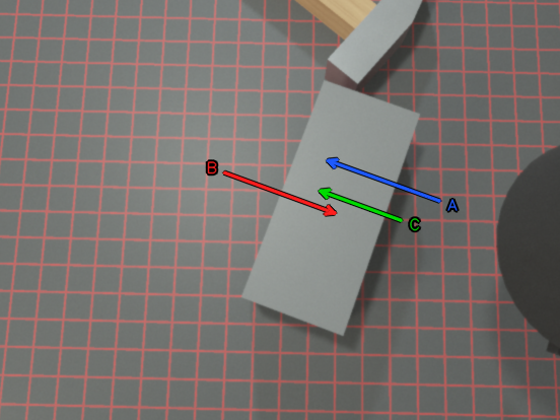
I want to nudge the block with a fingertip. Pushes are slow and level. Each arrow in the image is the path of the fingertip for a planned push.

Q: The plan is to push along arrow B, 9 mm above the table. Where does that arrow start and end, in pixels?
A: From (224, 172) to (334, 213)

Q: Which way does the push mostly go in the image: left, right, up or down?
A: right

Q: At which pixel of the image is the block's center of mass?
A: (330, 208)

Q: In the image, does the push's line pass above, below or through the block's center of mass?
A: Through it

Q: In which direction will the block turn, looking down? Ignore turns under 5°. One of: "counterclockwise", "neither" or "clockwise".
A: neither
